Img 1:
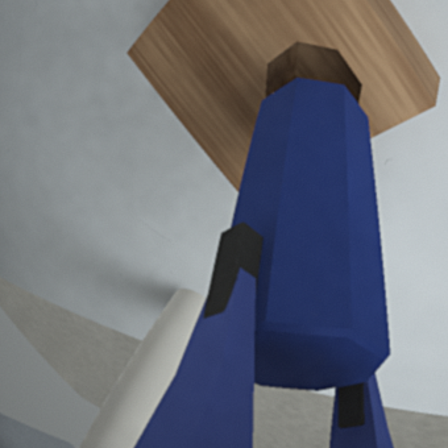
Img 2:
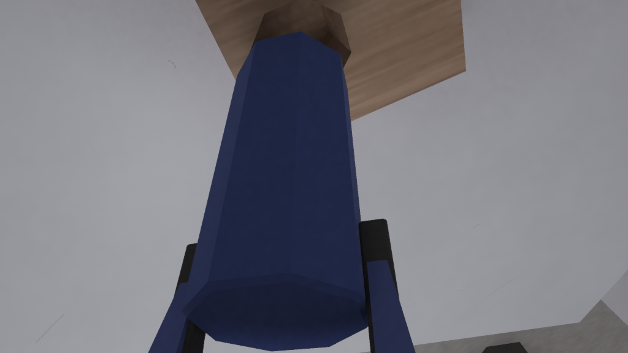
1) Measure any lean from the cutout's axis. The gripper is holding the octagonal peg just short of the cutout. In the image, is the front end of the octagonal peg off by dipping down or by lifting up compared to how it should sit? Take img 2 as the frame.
up
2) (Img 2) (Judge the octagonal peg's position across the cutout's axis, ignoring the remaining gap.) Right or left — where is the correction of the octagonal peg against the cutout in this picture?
Right
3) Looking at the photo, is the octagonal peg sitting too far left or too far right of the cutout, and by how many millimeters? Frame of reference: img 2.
Too far left, 7.2 mm
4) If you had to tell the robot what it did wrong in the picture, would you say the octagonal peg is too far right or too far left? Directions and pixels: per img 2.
I'd say it's too far left.
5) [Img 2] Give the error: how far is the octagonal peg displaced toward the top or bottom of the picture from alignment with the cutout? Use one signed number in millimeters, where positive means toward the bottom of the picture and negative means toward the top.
+4.2 mm
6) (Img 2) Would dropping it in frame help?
No
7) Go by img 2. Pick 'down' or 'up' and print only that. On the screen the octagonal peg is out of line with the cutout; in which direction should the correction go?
up
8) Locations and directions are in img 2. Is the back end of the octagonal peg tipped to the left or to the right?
left
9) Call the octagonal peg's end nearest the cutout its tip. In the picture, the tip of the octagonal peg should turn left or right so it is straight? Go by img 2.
left
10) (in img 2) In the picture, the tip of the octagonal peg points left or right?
right
